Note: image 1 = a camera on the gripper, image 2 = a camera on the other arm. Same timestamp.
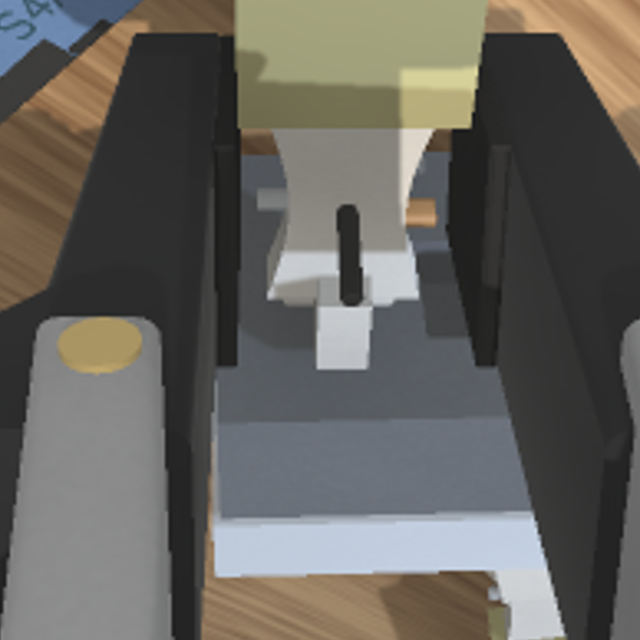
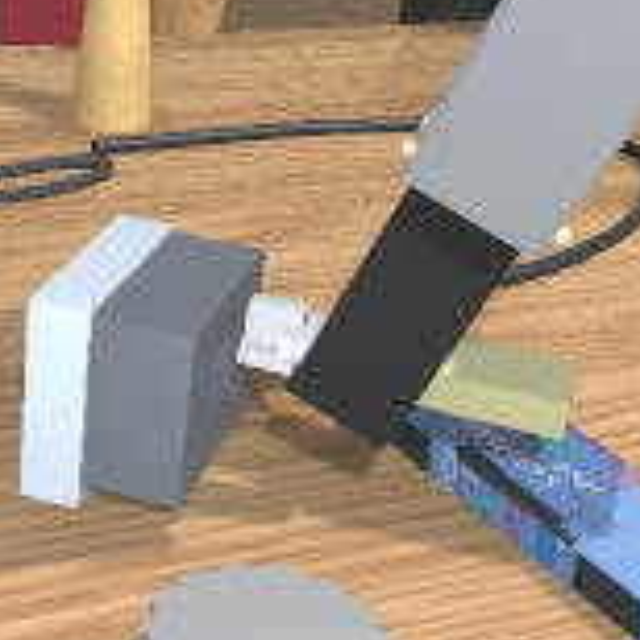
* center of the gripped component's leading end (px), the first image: (339, 323)
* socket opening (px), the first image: (449, 288)
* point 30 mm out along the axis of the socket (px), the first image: (479, 78)
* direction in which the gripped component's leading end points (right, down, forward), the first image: [0.00, 0.74, 0.68]
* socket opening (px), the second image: (221, 370)
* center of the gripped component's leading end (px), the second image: (248, 323)
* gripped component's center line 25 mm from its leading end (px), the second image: (384, 355)
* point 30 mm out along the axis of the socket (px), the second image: (389, 408)
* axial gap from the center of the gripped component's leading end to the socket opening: 1 mm
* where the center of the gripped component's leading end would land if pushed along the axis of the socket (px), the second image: (242, 322)
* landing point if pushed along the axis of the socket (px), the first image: (338, 330)

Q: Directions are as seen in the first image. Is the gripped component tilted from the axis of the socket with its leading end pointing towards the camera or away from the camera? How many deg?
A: towards, 1 degree

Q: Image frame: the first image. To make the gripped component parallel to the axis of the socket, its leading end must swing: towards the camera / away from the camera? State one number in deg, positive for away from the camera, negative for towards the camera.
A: 1

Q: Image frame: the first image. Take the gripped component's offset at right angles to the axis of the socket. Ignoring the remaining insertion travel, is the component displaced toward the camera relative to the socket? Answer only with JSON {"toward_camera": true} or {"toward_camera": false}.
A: {"toward_camera": true}

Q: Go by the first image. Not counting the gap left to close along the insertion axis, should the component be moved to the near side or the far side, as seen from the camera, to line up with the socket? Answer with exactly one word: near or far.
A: far

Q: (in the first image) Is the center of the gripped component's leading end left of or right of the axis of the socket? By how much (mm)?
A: left, 10 mm

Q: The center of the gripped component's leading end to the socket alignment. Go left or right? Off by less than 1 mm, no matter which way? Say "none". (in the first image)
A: right
